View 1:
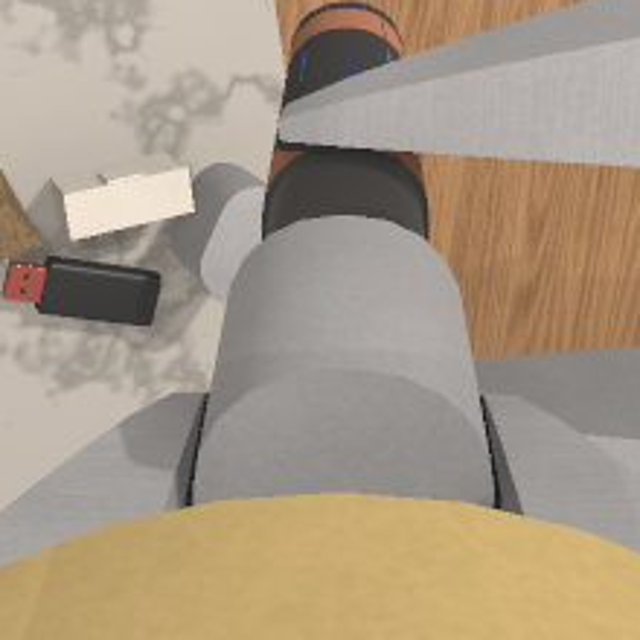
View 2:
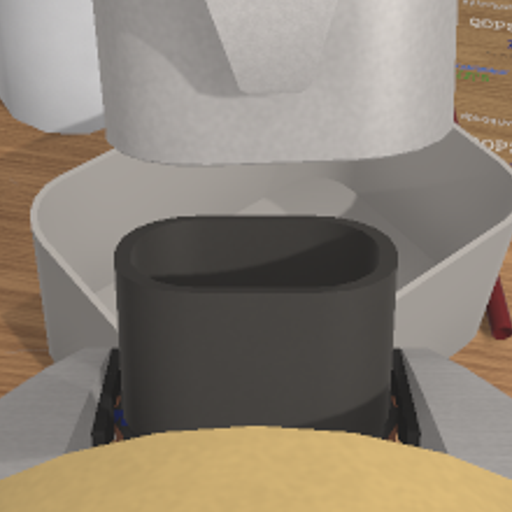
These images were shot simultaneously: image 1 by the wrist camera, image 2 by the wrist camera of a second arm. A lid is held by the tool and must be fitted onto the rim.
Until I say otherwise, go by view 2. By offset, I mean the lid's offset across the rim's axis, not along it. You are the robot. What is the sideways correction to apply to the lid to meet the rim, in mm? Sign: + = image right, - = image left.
-2.6 mm
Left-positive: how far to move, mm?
2.6 mm
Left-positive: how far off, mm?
-2.6 mm
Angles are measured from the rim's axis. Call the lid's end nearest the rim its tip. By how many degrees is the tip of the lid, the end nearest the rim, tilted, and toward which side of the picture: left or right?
2° to the right
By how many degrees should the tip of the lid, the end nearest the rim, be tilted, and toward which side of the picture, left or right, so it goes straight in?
2° to the left
